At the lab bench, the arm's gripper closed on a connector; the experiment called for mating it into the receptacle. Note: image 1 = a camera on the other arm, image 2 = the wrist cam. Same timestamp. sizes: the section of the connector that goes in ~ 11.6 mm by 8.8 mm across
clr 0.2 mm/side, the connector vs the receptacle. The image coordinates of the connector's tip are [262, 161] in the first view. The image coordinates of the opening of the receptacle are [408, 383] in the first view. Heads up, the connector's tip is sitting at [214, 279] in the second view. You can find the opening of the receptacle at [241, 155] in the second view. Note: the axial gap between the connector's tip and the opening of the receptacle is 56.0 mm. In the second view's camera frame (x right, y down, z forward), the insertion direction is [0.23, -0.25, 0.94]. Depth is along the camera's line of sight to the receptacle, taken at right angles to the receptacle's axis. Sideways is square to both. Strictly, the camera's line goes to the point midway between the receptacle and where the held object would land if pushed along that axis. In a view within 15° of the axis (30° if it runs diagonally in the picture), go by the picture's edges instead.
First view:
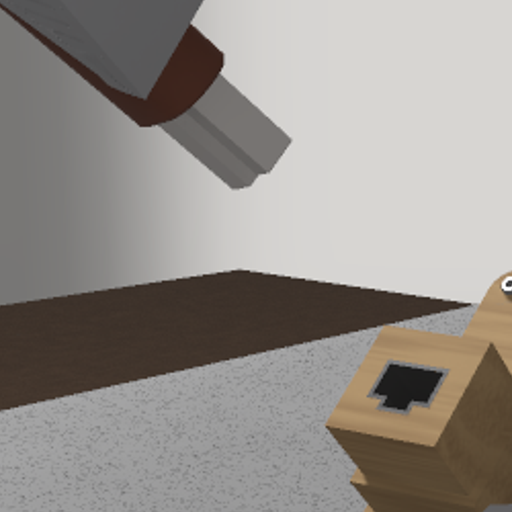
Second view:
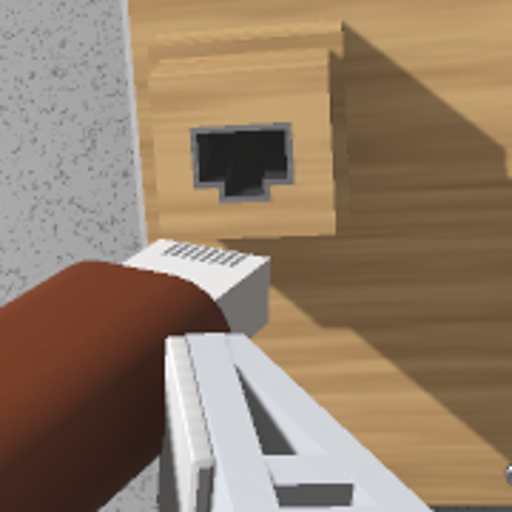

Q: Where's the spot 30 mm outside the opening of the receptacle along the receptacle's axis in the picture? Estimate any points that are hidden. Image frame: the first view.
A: [333, 274]
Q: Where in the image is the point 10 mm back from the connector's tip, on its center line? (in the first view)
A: [210, 116]
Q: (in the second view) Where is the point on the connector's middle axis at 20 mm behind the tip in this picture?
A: [112, 354]
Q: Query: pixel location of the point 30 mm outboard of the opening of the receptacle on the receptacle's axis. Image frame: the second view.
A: [225, 213]
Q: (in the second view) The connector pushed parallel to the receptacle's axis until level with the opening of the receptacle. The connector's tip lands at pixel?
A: [248, 153]
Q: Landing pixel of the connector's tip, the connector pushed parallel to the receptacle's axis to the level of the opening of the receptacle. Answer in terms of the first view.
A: [413, 382]
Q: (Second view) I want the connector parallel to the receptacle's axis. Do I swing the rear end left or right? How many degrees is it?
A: 21 degrees right
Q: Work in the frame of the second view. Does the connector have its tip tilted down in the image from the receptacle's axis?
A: no
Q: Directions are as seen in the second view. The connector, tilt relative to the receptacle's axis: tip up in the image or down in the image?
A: up
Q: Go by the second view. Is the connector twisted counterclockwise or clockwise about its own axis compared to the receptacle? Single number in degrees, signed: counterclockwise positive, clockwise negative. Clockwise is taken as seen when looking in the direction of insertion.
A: -5
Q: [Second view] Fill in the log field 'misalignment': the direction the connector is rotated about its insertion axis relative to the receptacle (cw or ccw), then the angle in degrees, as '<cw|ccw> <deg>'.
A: cw 5
